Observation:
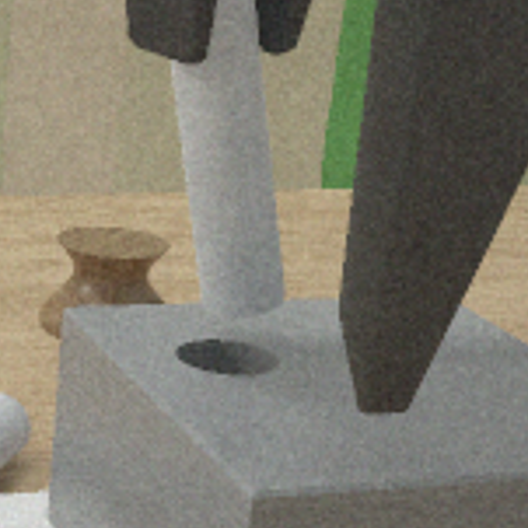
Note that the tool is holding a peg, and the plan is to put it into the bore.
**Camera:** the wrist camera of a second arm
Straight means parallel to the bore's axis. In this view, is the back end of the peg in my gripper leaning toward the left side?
Yes
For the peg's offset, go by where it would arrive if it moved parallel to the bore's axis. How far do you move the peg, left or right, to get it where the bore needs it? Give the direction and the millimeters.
2 mm left
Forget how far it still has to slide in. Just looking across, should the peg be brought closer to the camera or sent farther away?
closer
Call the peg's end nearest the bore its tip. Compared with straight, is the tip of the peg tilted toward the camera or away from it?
The tip is tilted 13° away from the camera.
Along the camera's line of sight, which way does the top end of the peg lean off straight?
Toward the camera
